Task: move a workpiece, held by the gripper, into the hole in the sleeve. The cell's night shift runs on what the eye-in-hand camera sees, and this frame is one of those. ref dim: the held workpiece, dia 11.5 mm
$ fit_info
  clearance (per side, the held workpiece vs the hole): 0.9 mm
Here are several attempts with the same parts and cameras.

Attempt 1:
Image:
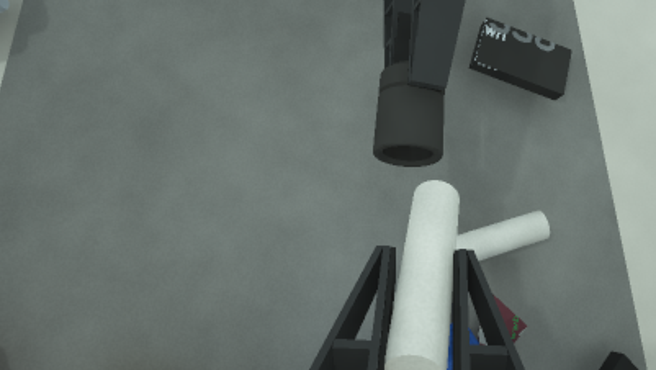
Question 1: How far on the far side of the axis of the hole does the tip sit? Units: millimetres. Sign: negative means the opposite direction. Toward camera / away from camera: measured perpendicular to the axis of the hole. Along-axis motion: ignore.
-1.7

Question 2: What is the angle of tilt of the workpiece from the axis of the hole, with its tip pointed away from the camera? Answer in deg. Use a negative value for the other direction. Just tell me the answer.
32

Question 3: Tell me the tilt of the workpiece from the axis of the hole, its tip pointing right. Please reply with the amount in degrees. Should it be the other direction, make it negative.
5
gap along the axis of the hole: 11.0 mm

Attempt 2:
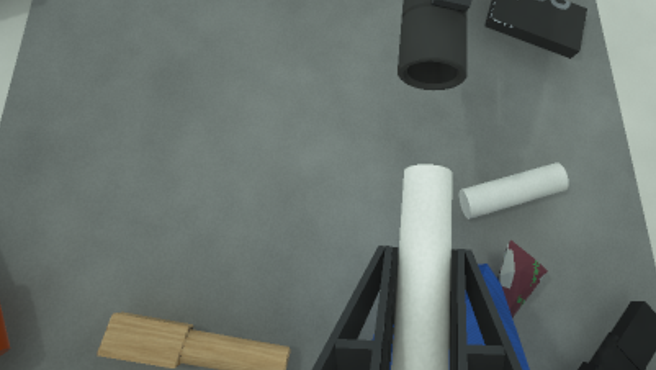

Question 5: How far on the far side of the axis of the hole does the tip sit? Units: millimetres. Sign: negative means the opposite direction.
0.0

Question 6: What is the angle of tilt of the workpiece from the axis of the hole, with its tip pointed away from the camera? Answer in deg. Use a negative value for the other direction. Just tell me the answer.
0

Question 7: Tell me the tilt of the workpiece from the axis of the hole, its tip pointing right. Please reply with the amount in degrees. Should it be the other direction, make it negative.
0
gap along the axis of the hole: 25.7 mm

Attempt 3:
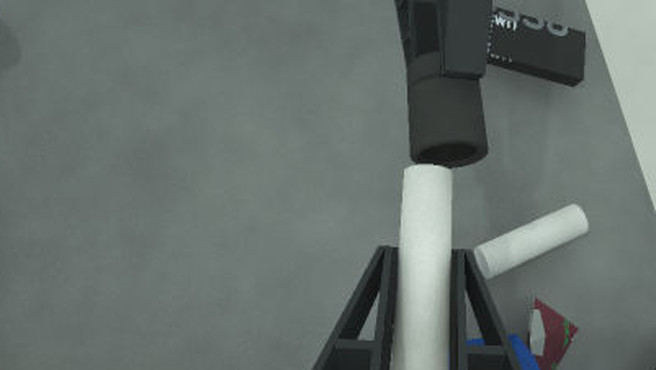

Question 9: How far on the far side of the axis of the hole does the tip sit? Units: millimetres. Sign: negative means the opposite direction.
4.0

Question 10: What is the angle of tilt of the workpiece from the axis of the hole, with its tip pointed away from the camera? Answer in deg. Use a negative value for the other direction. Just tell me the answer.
0

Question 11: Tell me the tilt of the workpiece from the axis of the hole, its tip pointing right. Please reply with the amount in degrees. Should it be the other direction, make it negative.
6
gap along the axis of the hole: 2.2 mm

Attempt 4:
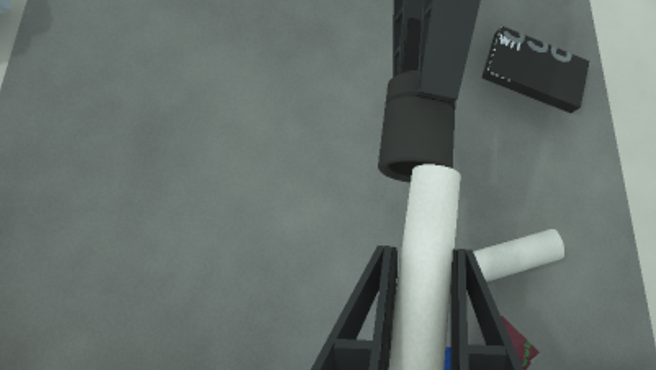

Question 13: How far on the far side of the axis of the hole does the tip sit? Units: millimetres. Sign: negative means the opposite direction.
-4.8

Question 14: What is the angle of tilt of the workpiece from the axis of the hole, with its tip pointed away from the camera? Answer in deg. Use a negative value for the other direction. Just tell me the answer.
0

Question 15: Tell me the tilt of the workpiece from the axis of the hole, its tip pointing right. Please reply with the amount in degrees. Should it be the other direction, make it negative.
3
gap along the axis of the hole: 1.5 mm

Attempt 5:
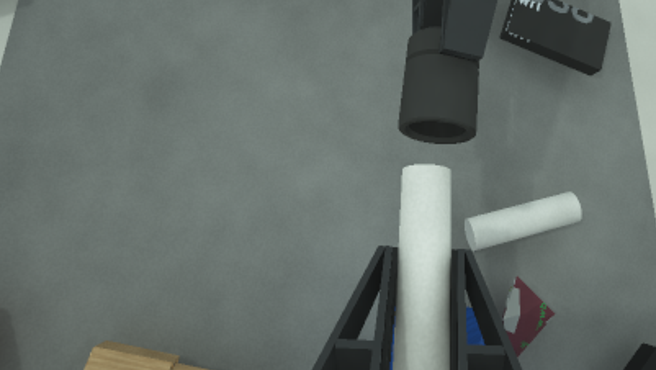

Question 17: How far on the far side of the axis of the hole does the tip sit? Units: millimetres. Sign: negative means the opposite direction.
5.4

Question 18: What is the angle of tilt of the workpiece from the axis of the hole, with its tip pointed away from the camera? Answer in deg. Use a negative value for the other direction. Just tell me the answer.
-1

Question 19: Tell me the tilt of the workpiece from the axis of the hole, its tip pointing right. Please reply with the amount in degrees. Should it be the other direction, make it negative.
-4
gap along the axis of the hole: 7.6 mm

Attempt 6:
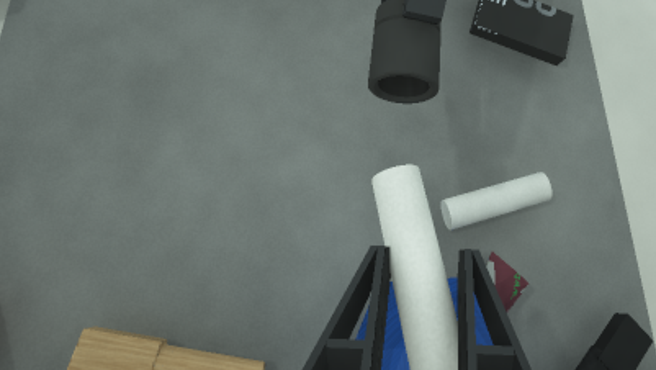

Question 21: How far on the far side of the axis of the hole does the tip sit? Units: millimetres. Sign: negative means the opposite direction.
0.5

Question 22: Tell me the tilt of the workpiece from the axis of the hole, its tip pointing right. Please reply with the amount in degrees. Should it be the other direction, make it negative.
-17
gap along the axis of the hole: 22.0 mm

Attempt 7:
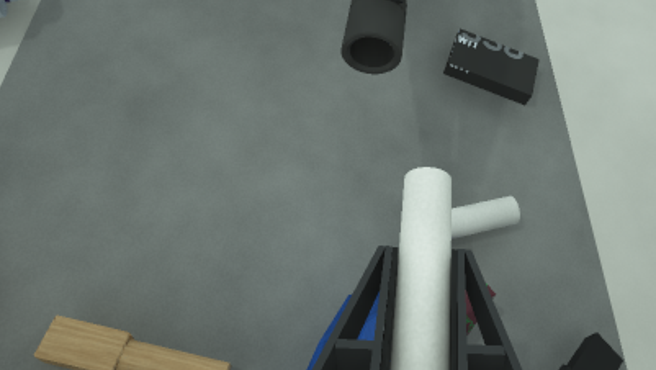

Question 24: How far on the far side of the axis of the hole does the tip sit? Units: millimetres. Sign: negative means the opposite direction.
-3.6

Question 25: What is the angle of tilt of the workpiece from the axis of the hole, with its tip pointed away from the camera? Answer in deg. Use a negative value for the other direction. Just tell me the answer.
-2

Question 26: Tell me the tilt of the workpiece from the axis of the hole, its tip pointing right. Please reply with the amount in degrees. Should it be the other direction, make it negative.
0
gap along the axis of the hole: 42.1 mm

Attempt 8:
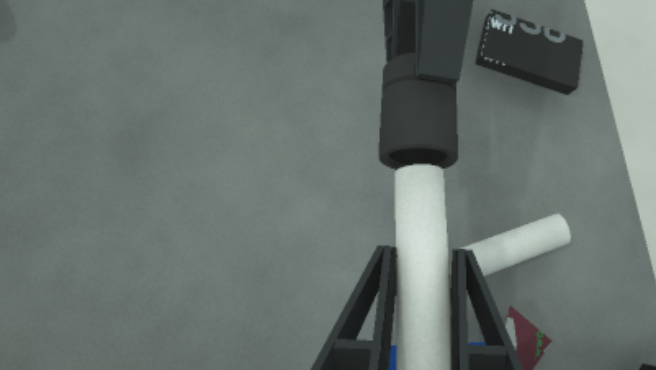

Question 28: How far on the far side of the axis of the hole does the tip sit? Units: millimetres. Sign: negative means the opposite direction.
5.5

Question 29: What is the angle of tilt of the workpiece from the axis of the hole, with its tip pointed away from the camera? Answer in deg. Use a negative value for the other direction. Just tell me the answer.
0

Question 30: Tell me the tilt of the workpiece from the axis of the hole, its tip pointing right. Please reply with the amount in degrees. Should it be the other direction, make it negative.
-3
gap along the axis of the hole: 1.1 mm
